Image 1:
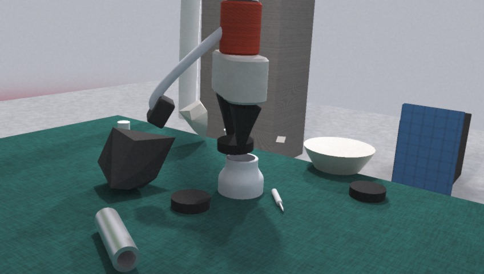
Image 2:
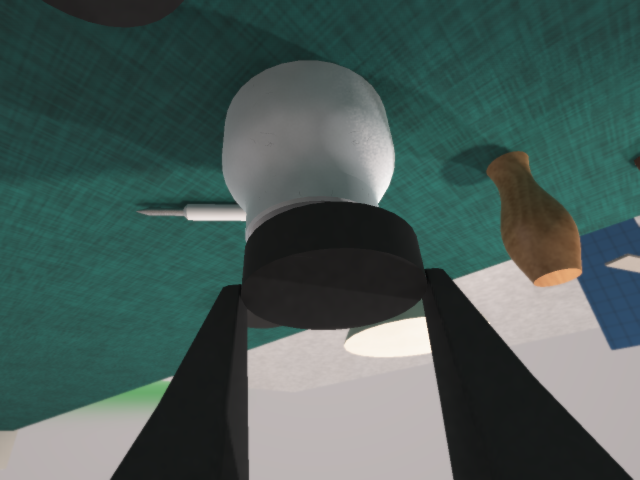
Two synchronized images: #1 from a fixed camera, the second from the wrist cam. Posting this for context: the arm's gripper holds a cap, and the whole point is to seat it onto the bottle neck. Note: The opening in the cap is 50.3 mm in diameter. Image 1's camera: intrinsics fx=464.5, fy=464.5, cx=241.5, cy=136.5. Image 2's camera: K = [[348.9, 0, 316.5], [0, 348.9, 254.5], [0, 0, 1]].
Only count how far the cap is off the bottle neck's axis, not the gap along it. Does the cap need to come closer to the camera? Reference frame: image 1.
Yes.
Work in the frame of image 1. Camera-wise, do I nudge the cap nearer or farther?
nearer
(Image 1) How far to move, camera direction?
2 mm toward the camera.
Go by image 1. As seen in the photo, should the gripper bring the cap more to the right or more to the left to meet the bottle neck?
It should bring it more to the right.
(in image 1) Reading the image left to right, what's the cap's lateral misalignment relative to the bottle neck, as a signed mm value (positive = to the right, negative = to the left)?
-10 mm
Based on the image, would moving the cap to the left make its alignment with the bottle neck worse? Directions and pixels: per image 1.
Yes
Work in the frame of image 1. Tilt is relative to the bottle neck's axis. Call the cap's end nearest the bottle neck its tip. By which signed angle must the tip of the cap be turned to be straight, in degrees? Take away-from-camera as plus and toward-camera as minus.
-2°
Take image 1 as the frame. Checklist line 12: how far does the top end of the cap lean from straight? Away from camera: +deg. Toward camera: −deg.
-2°
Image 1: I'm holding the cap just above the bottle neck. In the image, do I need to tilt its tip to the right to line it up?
No
